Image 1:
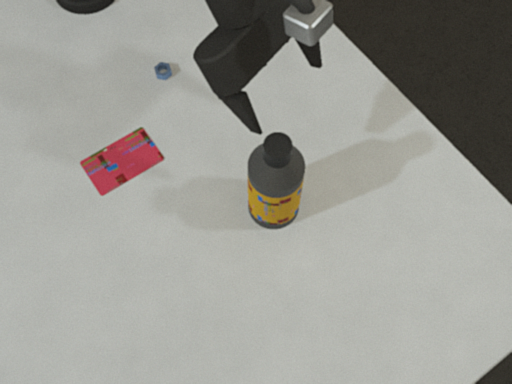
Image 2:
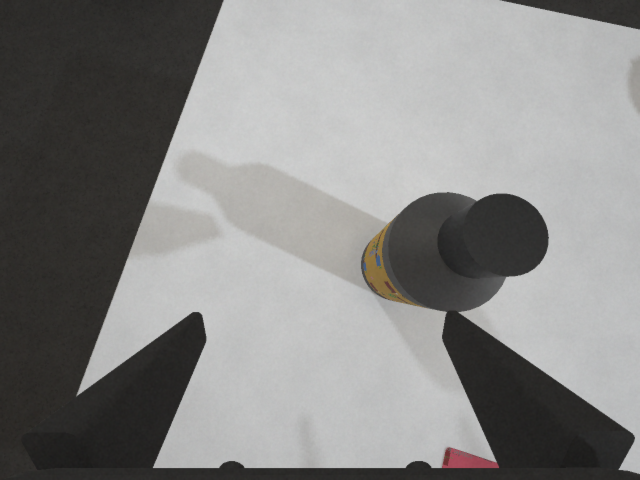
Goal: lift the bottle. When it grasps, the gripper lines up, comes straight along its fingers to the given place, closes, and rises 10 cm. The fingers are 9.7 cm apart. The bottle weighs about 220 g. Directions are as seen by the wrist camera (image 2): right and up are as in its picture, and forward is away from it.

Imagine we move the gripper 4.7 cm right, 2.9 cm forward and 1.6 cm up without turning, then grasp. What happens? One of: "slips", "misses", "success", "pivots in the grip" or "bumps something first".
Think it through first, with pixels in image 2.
Open fingertips: [319, 278] and [511, 277]
Their height above the table: 9.1 cm
Way in: clear.
The fingers overlap it by 2.3 cm from their tips.
Width at the pads: 5.5 cm
Once gripped, the pads press on it about 20° from head-on.
Weight: about 220 g
Center of mass: [420, 258]
The pads can hold that.
Answer: success
